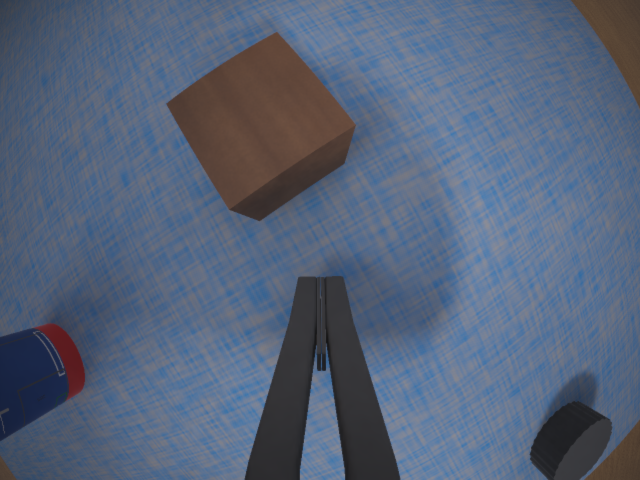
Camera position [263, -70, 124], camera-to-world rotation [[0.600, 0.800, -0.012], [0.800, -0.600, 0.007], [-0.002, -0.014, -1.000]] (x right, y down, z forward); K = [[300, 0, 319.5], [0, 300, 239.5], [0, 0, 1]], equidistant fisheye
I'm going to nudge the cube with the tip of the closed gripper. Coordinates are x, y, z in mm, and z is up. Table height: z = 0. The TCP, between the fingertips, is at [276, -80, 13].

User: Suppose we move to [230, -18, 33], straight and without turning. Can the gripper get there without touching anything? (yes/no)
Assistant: no

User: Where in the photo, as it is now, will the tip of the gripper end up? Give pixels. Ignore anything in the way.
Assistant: [384, 76]

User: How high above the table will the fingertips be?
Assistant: 33 mm

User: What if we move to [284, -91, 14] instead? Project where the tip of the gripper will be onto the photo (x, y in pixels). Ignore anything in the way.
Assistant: [307, 321]

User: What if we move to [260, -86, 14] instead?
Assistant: [281, 263]
